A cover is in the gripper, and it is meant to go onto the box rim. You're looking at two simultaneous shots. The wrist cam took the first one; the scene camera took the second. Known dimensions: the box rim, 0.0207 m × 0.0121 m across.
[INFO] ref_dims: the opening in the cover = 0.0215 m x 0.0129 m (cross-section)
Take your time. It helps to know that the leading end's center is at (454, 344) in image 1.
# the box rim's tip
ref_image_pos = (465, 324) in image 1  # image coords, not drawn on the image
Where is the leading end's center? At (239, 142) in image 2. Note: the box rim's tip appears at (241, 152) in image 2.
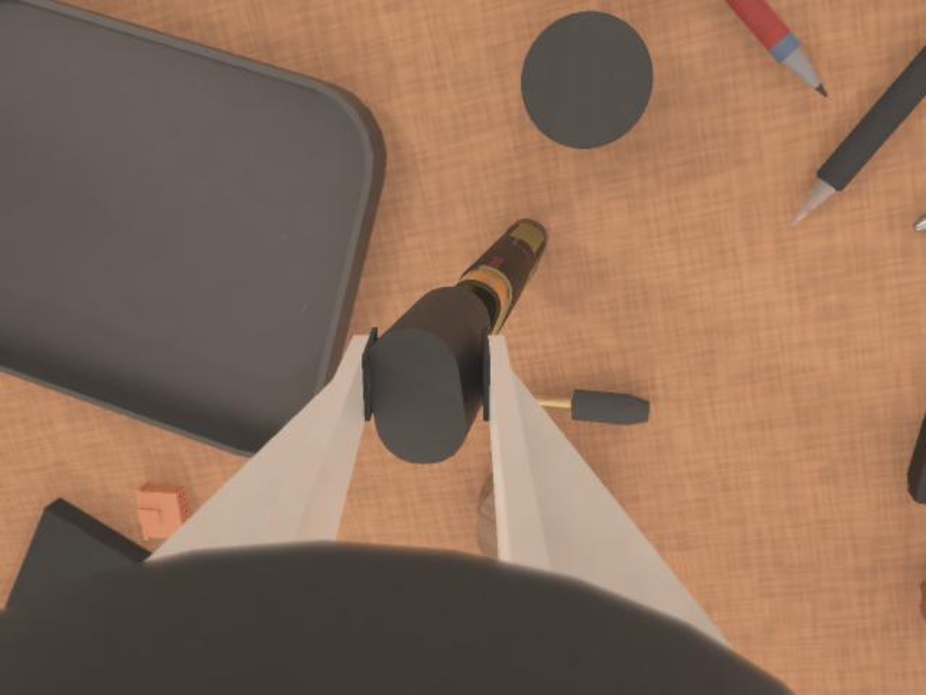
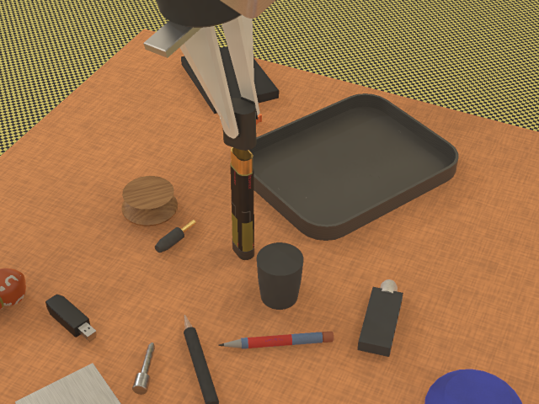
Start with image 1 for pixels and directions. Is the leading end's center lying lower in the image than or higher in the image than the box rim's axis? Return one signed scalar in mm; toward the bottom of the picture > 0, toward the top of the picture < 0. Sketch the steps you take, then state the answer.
Leading end at (454, 344), box rim at (465, 324)
Gap along the axis ≈ 8.3 mm
Pushed straight on, it lands at (462, 334)
Its miss has a component of 10.2 px toward the bottom of the picture
Scale that way ≈ 4.38 px/mm
Offset = 10.2 / 4.38 = 2.3 mm
Final answer: 2.3
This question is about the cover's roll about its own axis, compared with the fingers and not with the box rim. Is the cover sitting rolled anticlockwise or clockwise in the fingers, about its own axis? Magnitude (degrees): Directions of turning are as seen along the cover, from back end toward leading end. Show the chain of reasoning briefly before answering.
Across its leading end, its midline runs from (416, 347) to (493, 341)
Square in the fingers, that would run from (416, 342) to (493, 346)
So it's rolled about 8° anticlockwise
Final answer: anticlockwise, 8°
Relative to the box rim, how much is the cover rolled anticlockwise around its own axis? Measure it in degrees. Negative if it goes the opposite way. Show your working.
Across its leading end, its midline runs from (416, 347) to (493, 341)
Matched to the box rim, that would run from (418, 328) to (490, 360)
So it's rolled about 30° anticlockwise
Final answer: 30
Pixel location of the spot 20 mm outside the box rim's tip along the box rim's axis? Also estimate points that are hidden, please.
(447, 349)
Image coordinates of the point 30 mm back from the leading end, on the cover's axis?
(418, 394)
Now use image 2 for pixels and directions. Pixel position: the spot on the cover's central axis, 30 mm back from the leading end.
(238, 108)
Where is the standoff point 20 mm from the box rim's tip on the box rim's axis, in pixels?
(241, 131)
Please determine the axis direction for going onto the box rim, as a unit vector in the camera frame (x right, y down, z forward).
[-0.01, 0.75, 0.66]
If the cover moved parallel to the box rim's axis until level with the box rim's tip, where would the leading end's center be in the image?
(240, 150)
